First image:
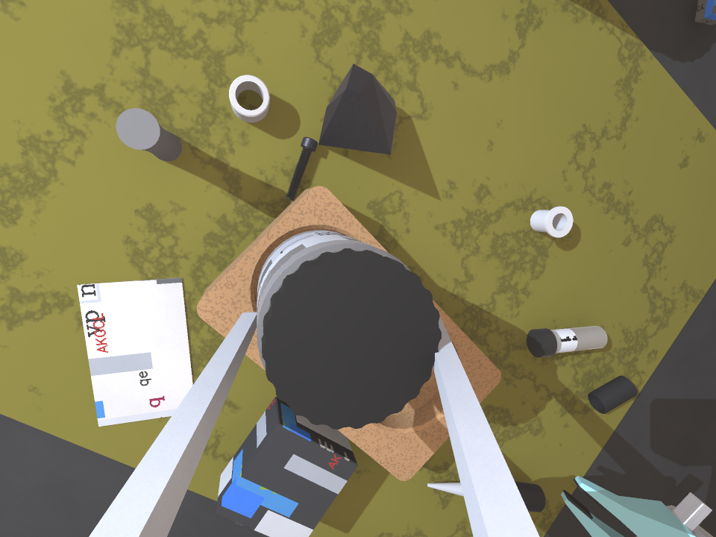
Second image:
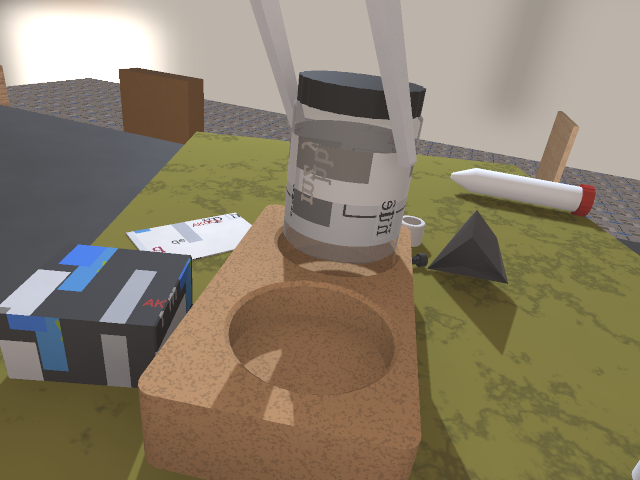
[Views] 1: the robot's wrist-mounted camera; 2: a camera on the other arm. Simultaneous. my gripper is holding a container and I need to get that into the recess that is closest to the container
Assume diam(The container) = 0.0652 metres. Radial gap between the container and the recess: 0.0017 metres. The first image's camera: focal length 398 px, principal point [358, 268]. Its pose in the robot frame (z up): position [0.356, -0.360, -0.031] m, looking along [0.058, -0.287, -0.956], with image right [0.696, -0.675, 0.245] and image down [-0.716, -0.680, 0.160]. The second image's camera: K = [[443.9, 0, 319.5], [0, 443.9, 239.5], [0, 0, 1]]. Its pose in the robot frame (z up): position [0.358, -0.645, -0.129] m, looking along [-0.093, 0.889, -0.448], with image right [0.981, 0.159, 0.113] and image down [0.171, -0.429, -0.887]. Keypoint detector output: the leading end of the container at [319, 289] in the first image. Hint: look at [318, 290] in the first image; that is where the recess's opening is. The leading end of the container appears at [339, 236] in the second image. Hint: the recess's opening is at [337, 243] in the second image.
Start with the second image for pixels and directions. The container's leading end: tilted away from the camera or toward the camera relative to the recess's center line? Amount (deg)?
0 degrees

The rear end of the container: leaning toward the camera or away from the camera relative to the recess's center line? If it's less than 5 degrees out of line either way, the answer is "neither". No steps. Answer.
neither

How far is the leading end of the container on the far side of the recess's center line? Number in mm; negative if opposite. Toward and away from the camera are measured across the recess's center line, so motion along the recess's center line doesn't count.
+1

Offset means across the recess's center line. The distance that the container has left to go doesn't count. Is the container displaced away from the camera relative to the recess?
Yes

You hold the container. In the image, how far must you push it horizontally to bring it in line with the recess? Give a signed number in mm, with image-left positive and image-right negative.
+1 mm

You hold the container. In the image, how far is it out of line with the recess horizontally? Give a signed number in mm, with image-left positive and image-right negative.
-1 mm
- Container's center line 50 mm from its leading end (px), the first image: [336, 315]
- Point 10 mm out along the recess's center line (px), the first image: [321, 294]
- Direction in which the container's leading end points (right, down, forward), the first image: [-0.24, -0.16, 0.96]
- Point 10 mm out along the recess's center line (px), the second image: [339, 227]
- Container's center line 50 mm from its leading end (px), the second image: [352, 151]
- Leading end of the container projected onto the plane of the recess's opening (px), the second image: [338, 242]
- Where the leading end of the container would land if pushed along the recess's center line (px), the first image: [318, 288]
